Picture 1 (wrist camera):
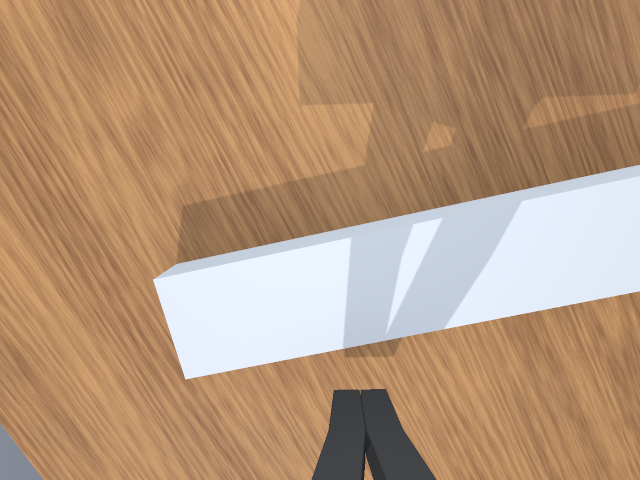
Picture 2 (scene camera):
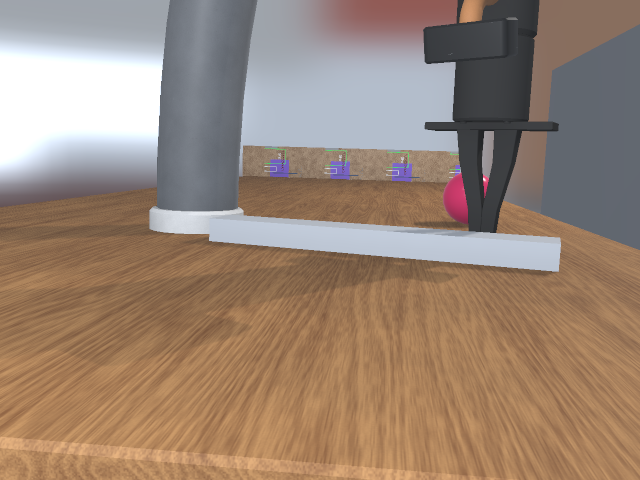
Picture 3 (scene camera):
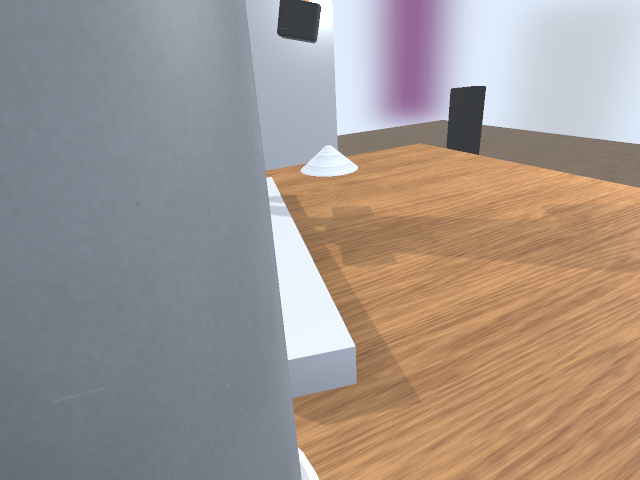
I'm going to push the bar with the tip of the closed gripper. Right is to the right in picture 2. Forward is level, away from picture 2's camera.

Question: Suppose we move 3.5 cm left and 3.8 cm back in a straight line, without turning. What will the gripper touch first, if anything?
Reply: The bar
